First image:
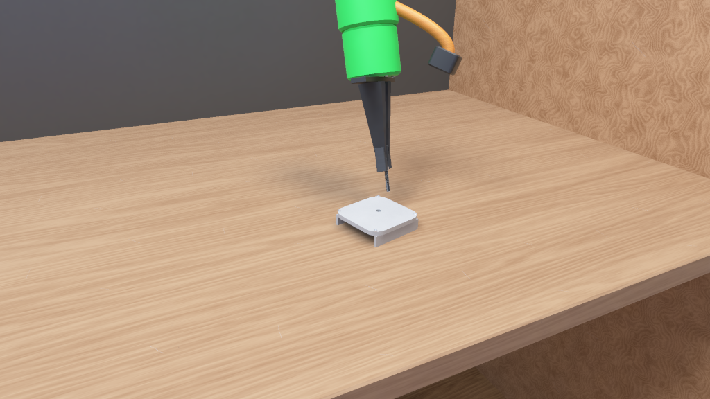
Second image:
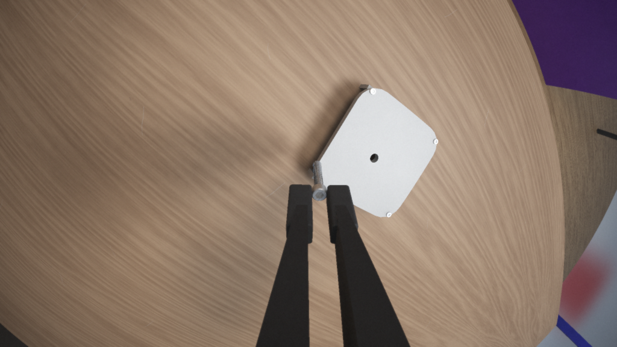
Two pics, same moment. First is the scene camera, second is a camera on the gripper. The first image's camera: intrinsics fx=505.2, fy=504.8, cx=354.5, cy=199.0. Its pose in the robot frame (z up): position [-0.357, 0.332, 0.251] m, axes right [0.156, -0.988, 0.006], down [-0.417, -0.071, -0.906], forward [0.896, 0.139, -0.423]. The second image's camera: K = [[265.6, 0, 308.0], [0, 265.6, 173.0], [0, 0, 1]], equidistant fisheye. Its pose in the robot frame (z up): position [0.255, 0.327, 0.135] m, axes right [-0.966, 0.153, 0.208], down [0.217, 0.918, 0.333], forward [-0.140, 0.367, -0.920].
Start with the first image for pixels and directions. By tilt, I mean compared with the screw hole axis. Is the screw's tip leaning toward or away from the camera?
It's leaning toward the camera.

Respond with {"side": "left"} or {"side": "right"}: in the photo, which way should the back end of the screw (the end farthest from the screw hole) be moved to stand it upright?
{"side": "right"}

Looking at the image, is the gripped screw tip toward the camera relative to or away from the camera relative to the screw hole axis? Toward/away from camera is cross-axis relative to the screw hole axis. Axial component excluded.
Away

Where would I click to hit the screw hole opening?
(378, 210)

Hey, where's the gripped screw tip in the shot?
(388, 191)

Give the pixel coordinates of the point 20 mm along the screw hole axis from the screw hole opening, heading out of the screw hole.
(379, 195)

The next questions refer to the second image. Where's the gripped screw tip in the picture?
(317, 164)

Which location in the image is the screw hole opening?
(374, 158)

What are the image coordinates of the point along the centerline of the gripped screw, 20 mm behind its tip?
(318, 182)

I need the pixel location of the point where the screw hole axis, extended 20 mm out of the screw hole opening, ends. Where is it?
(388, 167)

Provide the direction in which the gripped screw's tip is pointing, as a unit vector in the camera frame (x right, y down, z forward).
[-0.01, -0.52, 0.86]

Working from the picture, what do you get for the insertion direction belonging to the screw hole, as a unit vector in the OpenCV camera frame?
[-0.21, -0.33, 0.92]

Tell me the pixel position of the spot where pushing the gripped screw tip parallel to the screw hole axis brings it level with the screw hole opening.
(314, 160)

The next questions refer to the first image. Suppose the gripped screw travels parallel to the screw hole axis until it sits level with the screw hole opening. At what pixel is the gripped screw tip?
(388, 197)
